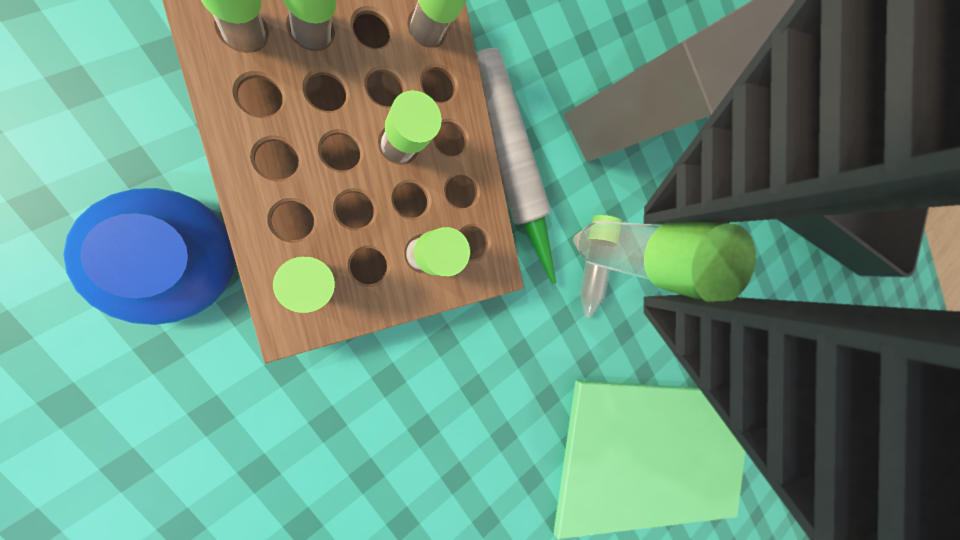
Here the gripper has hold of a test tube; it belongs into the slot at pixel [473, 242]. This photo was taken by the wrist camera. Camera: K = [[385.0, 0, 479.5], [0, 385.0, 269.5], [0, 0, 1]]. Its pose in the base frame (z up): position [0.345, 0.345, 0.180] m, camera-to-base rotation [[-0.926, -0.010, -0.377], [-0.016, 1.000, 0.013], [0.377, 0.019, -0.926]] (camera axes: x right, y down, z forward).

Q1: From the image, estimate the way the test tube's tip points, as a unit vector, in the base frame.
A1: [-0.09, -0.15, -0.99]

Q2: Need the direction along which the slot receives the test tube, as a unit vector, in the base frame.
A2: [0.00, 0.00, -1.00]

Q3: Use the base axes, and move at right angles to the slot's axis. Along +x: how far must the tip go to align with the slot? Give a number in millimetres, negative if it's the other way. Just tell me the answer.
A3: 17

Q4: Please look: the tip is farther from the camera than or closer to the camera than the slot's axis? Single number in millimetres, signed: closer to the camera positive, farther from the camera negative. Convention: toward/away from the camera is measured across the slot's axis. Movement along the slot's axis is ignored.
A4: -17

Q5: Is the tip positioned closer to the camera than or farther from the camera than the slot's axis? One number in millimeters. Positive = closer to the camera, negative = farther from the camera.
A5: -17

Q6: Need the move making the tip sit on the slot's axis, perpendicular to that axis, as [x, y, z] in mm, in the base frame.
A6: [17.5, -0.5, 0.0]

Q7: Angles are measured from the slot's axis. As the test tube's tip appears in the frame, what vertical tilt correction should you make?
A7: Tip tilted down

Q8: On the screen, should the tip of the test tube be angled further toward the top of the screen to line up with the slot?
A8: No

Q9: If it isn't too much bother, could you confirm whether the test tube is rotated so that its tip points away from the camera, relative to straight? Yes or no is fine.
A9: Yes

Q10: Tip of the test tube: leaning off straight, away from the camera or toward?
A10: Away
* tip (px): (577, 239)
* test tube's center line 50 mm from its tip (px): (724, 264)
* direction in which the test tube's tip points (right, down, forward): [-0.28, -0.16, 0.94]
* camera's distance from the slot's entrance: 14.8 cm
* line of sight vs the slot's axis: 21.4 degrees
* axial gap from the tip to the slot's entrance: 42 mm
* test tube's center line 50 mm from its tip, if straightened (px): (746, 224)
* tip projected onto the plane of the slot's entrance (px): (514, 245)
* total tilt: 9.9 degrees
